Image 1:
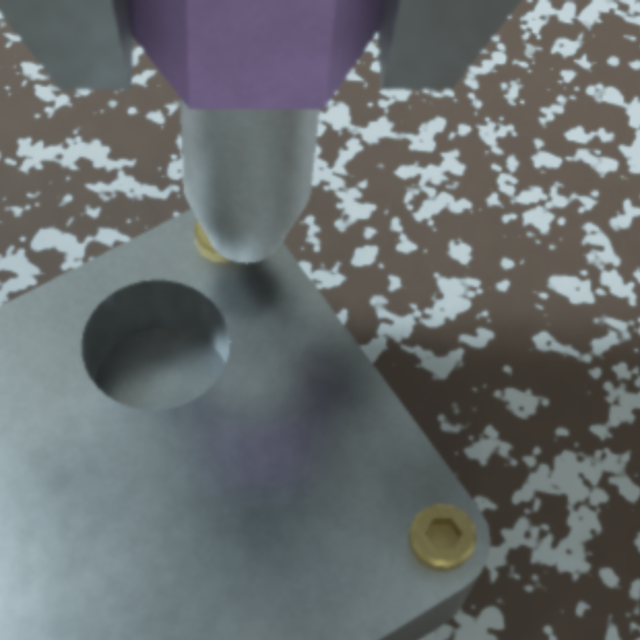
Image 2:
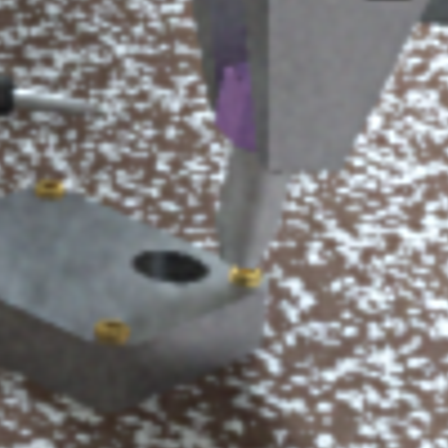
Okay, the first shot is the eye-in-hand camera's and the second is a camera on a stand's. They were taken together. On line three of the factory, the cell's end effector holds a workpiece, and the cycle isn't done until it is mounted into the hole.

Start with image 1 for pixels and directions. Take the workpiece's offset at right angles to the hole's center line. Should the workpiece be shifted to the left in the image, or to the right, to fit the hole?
It should be shifted to the left.
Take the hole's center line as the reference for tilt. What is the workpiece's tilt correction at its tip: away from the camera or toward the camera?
The tip needs 4.9° away from the camera.
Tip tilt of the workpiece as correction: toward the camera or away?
As correction, the tip should be tilted 4.9° away from the camera.
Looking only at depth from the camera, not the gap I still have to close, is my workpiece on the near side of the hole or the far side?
It's on the far side.
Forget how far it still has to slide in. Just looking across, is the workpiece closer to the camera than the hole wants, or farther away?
farther away
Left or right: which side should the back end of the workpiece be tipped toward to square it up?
Left
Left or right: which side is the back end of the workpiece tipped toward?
Right
